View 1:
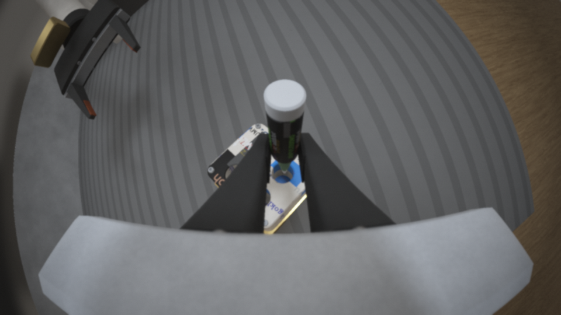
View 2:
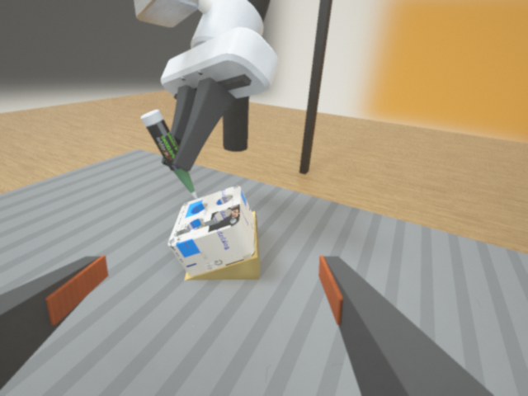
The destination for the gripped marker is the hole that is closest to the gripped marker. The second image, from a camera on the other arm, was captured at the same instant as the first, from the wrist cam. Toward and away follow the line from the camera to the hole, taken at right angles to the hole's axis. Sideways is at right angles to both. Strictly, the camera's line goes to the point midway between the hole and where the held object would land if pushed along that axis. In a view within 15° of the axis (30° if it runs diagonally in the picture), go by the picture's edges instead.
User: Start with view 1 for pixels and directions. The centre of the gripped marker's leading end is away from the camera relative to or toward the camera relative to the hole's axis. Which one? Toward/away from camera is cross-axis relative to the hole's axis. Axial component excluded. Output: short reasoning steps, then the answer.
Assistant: View 1: leading end at (284, 172), hole at (282, 172)
View 2: leading end at (196, 199), hole at (199, 207)
Let g be the gap along the axis, d the offset away from view 1's camera, and s the offset to the right in view 1
s ≈ 1.6 mm
In view 1 it looks -0.1 mm out along the axis: 0.34 g + 0.94 d - 0.01 s = -0.1
In view 2 it looks 9.0 mm out along the axis: 0.91 g - 0.15 d + 0.39 s = 9.0
Solving: g = 8.7 mm, d = -3.2 mm
Answer: Toward

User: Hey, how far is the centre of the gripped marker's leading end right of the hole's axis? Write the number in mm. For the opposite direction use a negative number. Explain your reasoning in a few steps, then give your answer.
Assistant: Leading end at (284, 172), hole at (282, 172)
Gap along the axis ≈ 8.8 mm
Pushed straight in, it lands at (284, 176)
Its miss has a component of 1.8 px right
Scale that way ≈ 1.15 px/mm
Offset = 1.8 / 1.15 = 1.6 mm
Answer: +1.6
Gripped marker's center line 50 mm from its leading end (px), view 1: (284, 144)
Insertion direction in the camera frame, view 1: [0.02, 0.40, 0.91]
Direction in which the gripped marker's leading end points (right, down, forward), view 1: [0.02, 0.40, 0.91]
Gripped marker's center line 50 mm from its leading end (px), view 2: (174, 158)
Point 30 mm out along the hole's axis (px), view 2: (186, 184)
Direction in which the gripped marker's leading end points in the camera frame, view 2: [0.33, 0.82, 0.47]
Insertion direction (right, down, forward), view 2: [0.33, 0.82, 0.47]
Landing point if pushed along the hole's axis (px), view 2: (200, 206)

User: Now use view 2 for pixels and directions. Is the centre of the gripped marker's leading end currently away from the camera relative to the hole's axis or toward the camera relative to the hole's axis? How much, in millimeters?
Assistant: Away, 2.6 mm

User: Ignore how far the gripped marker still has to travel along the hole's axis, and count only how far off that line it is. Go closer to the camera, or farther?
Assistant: Closer.
